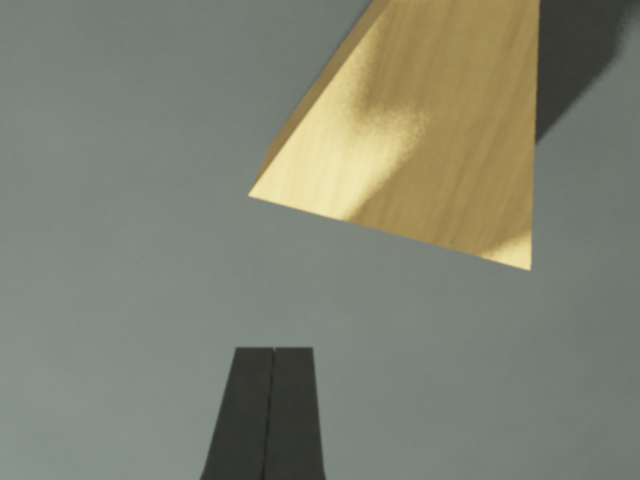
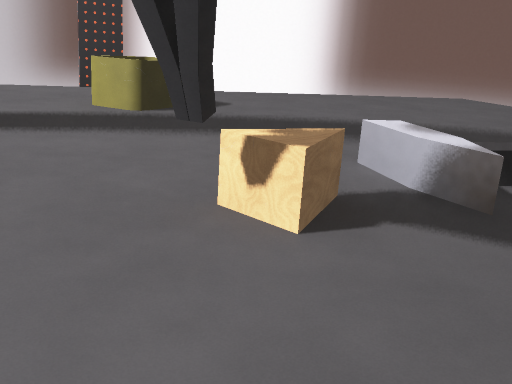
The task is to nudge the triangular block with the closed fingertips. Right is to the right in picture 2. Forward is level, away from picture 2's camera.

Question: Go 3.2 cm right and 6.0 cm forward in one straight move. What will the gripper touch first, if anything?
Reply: Nothing
